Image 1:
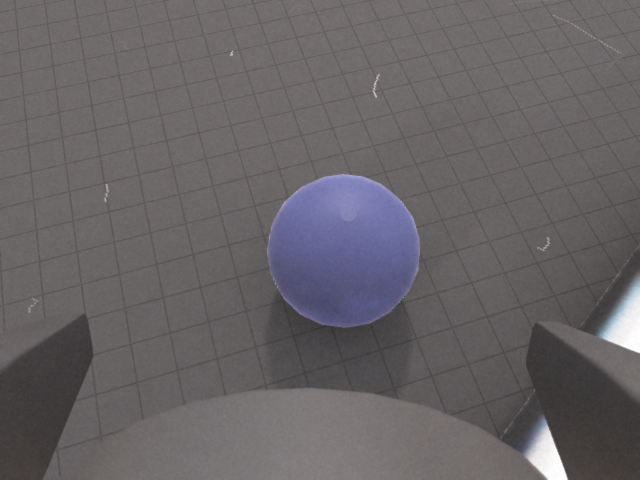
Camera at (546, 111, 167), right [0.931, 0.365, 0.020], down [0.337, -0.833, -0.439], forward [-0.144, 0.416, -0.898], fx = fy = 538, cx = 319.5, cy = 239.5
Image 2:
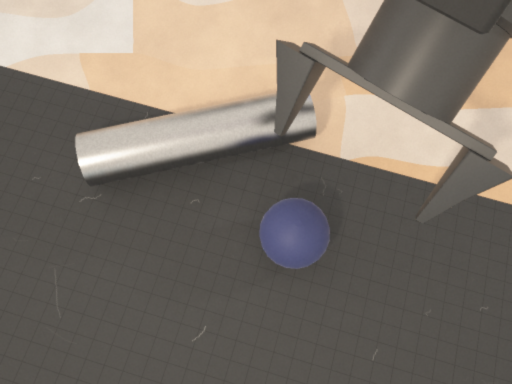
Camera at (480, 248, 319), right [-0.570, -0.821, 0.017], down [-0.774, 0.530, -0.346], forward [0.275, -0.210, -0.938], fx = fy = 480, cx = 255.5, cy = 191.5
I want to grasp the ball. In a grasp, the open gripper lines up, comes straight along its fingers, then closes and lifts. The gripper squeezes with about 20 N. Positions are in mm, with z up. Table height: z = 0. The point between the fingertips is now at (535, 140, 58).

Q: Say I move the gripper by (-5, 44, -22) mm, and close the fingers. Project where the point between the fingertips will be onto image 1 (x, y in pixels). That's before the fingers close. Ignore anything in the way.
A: (351, 211)

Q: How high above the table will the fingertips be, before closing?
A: 36 mm

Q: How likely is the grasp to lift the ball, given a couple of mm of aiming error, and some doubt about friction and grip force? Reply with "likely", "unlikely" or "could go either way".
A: could go either way
